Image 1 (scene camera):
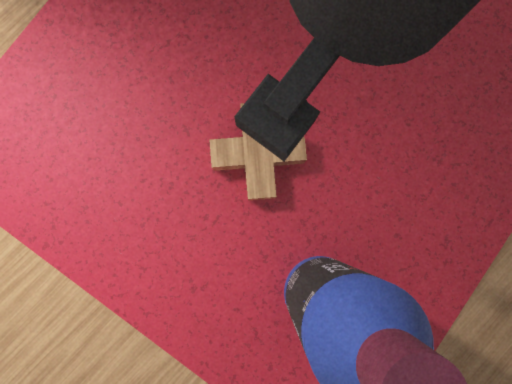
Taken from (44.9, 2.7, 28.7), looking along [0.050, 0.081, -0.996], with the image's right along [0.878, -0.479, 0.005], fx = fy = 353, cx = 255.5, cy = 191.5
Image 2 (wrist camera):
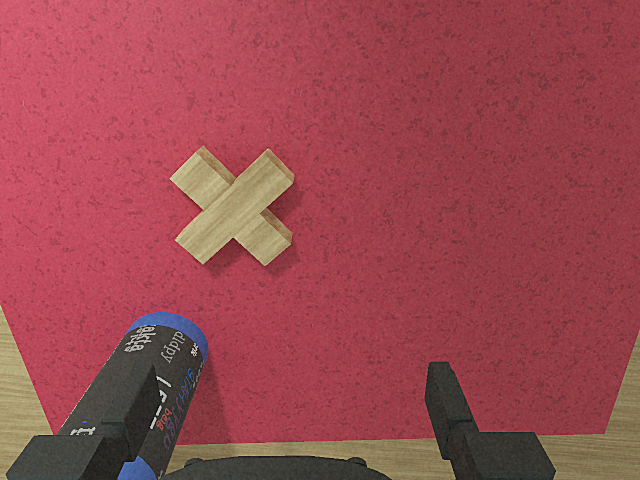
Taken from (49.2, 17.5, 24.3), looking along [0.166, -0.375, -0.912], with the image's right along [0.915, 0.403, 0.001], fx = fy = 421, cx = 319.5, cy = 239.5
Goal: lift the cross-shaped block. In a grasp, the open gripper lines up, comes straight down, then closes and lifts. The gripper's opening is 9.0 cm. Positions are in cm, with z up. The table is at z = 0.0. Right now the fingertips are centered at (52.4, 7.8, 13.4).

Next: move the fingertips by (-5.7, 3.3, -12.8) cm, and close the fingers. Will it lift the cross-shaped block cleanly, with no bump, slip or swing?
No.

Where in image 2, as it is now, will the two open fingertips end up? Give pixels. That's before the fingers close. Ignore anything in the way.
(153, 145) and (314, 143)

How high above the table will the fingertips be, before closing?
0.6 cm
